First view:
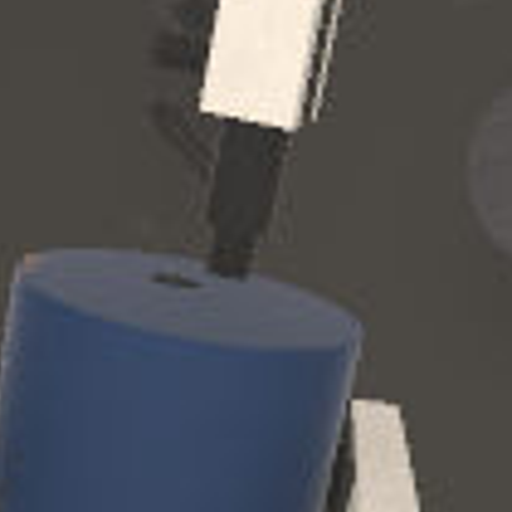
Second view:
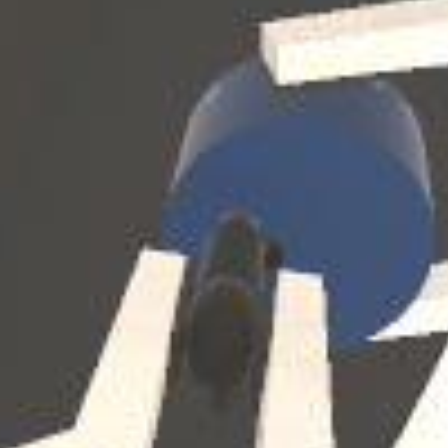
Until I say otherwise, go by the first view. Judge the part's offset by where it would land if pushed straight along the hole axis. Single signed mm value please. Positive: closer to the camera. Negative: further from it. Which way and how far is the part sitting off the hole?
-3.2
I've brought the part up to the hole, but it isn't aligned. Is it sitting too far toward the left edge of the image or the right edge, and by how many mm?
The right edge, 6.0 mm
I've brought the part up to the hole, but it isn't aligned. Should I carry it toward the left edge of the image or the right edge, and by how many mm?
The left edge, 6.0 mm
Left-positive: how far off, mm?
-6.0 mm
